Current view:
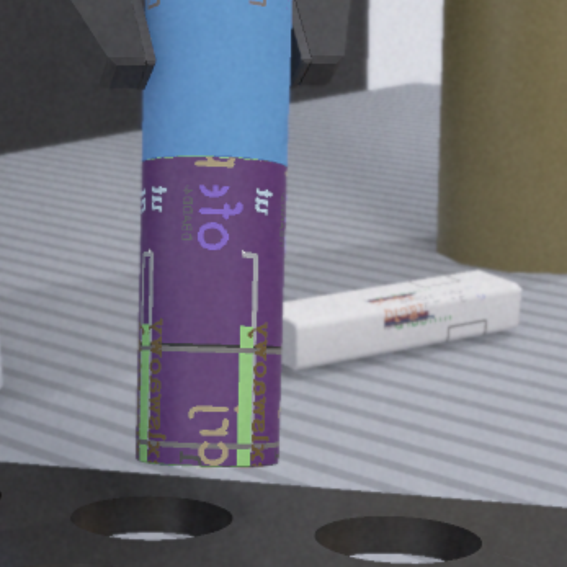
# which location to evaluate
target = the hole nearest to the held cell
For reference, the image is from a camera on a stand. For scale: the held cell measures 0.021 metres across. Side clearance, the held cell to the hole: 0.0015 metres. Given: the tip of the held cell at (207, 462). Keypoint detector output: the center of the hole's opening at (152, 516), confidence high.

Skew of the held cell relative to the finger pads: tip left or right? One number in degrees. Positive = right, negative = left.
-6.0

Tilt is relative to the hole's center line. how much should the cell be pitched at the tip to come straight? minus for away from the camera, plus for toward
-9.0°

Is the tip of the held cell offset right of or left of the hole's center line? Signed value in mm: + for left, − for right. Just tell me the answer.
-8.0

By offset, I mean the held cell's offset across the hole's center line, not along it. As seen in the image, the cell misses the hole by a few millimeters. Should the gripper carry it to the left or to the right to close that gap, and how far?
To the left, 8.0 mm
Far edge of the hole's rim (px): (153, 496)
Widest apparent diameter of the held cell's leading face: 143 px
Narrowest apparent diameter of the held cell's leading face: 11 px
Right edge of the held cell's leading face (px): (278, 464)
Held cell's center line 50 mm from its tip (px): (215, 116)
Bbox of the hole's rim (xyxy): [70, 496, 232, 539]
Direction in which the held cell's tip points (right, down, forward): [-0.03, 1.00, 0.07]
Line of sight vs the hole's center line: 74.5°
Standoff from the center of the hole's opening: 8.4 mm
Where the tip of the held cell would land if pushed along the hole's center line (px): (206, 518)
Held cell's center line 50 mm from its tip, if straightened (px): (213, 112)
